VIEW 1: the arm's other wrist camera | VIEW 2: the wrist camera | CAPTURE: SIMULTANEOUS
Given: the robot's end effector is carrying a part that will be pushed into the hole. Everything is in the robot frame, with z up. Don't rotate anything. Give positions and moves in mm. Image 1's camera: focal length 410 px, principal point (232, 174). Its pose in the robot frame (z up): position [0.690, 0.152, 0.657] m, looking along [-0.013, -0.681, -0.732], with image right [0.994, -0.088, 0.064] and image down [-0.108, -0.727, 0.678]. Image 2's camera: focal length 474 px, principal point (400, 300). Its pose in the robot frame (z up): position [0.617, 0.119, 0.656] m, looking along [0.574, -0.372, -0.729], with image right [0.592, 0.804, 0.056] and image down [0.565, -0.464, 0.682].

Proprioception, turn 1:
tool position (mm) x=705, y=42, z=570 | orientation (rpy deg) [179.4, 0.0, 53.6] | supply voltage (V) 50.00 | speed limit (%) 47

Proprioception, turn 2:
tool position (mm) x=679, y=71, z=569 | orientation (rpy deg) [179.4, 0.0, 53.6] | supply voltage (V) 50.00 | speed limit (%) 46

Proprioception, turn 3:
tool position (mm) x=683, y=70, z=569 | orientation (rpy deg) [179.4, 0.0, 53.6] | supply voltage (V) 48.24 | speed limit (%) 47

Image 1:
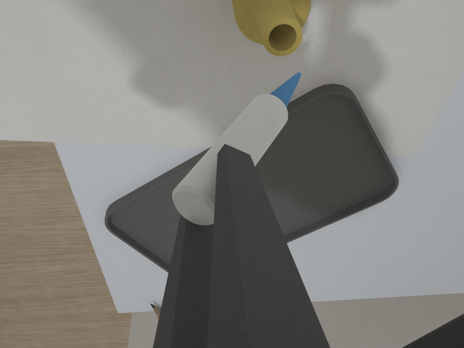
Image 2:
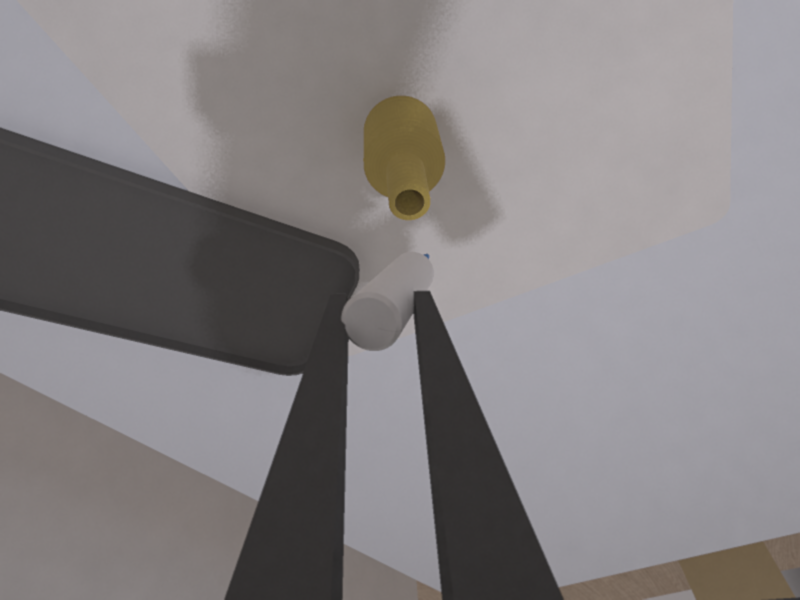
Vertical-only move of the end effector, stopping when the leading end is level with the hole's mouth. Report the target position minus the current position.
x=0, y=0, z=-44

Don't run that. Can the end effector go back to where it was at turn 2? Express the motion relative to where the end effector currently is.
x=-4, y=1, z=0

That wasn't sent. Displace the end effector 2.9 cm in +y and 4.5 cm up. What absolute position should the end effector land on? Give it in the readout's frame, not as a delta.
x=683, y=99, z=614
